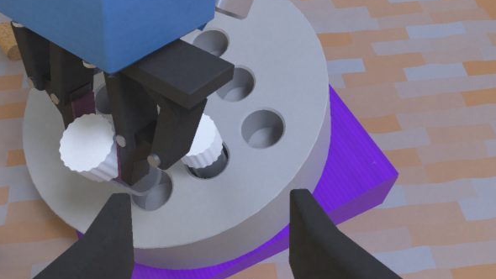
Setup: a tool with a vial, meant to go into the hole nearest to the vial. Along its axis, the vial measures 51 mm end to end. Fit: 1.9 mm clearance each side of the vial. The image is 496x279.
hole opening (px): (150, 188)
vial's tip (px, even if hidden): (143, 176)
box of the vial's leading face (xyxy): [127, 159, 160, 194]
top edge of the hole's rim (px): (152, 168)
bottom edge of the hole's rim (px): (149, 209)
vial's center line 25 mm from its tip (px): (118, 161)
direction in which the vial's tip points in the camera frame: [0.31, 0.38, 0.87]
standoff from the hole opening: 27.3 mm
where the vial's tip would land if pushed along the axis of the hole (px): (162, 196)
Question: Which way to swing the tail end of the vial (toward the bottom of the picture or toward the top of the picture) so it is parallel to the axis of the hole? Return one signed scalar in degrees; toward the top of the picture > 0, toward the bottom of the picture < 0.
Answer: 6
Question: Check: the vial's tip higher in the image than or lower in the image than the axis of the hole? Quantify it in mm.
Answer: 5.0 mm lower
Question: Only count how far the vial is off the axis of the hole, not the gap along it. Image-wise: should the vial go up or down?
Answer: Up
